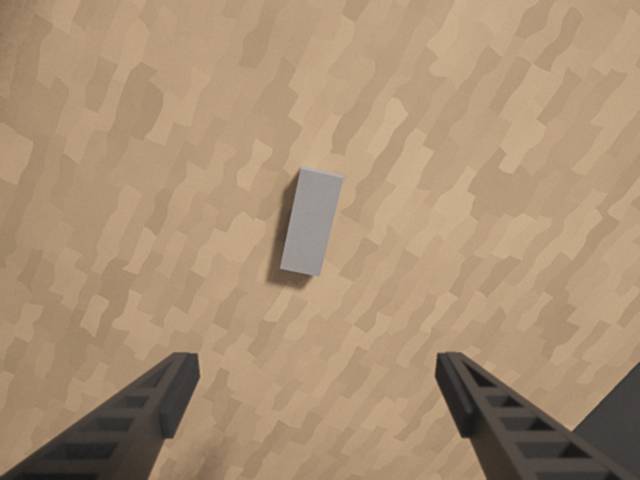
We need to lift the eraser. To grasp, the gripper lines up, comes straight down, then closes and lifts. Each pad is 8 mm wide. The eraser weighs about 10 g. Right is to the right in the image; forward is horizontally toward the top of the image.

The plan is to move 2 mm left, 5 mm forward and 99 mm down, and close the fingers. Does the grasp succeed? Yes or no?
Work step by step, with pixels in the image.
Open fingertips: (251, 232) and (374, 232)
Their height above the table: 14 mm
Way in: clear.
Between the pads: nothing. They close 3 mm short of it.
Answer: No
